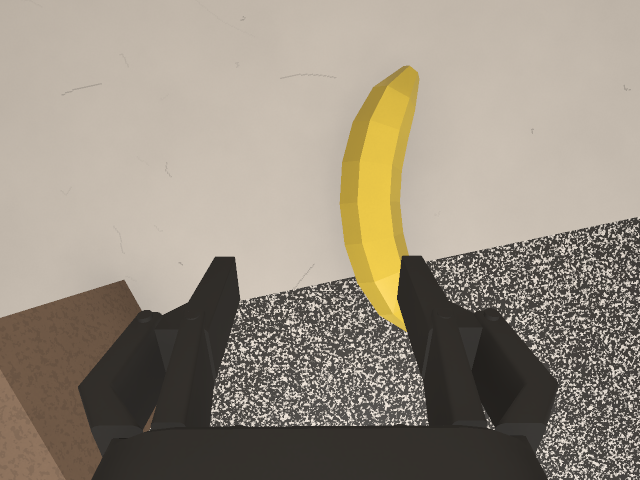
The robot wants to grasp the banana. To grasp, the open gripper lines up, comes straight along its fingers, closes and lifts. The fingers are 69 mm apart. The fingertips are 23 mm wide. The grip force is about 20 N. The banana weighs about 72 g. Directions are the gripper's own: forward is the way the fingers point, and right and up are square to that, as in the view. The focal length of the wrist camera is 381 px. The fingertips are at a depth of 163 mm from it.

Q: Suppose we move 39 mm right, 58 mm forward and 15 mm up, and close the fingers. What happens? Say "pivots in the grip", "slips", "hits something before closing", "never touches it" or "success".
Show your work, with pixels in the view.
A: Open fingertips: [325, 194] and [452, 194]
Their height above the table: 10 mm
Way in: clear.
The fingers overlap it by 25 mm from their tips.
Width at the pads: 33 mm
Once gripped, the pads press on it head-on.
Weight: about 72 g
Center of mass: [380, 202]
The pads can hold that.
Answer: success
